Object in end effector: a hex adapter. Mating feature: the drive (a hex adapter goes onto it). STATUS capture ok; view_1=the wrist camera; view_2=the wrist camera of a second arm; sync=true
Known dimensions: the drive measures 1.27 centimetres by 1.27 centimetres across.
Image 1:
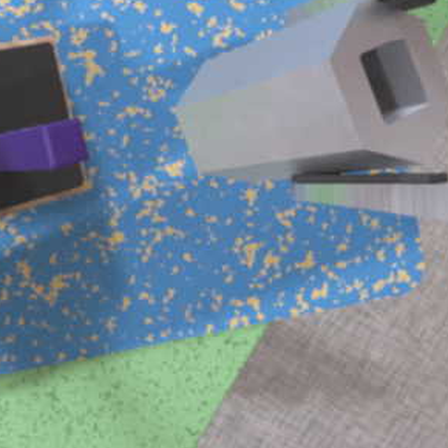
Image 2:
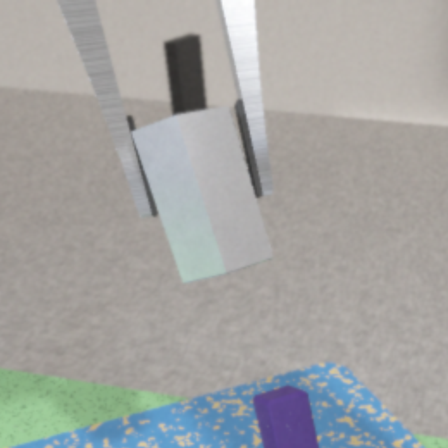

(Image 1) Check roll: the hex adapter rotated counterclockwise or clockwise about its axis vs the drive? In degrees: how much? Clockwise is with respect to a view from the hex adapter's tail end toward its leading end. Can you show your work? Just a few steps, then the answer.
Across its leading end, its midline runs from (204, 66) to (248, 179)
Matched to the drive, that would run from (210, 64) to (243, 181)
So it's rolled about 7° counterclockwise
=> 7° counterclockwise

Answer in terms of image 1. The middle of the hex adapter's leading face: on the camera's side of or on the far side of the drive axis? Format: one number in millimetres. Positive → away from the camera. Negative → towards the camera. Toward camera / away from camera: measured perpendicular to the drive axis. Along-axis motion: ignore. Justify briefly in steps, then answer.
Image 1: leading end at (226, 122), drive at (67, 143)
Image 2: leading end at (229, 268), drive at (278, 392)
Let g be the gap along the axis, d the offset away from image 1's camera, and s the offset downward in image 1
s ≈ -0.1 mm
In image 1 it looks 39.2 mm out along the axis: 0.46 g + 0.89 d = 39.2
In image 2 it looks 40.2 mm out along the axis: 0.97 g + 0.23 d + 0.06 s = 40.2
Solving: g = 35.3 mm, d = 25.8 mm
=> 25.8

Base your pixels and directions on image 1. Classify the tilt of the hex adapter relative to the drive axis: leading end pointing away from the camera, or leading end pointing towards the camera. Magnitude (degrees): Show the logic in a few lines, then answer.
Leading end at (226, 122)
30 mm back along its center line: (332, 95)
If it were straight, that would be at (337, 108)
The difference has a component of 1.9 px towards the camera
At about 3.51 px/mm, that's 1.9 / 3.51 = 0.5 mm
Its tail end leans asin(0.5 / 30) = 1° that way, so its leading end points away from the camera
=> 1° away

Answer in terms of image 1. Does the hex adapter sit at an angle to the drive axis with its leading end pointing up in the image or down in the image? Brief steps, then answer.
Leading end at (226, 122)
30 mm back along its center line: (332, 95)
If it were straight, that would be at (337, 108)
The difference has a component of 13.6 px up in the image
At about 5.14 px/mm, that's 13.6 / 5.14 = 2.6 mm
Its tail end leans asin(2.6 / 30) = 5° that way, so its leading end points down in the image
=> Down
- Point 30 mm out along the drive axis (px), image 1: (125, 135)
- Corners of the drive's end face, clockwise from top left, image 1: (46, 128), (79, 120), (87, 156), (55, 165)
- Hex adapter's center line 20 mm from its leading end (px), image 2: (208, 202)
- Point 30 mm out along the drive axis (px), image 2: (255, 287)
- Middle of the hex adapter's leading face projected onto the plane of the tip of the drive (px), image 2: (255, 378)
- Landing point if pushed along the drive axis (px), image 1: (143, 133)

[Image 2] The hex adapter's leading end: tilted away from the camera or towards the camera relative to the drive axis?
Away

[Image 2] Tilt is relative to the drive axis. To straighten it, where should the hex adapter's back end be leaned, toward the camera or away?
It should be leaned away from the camera.
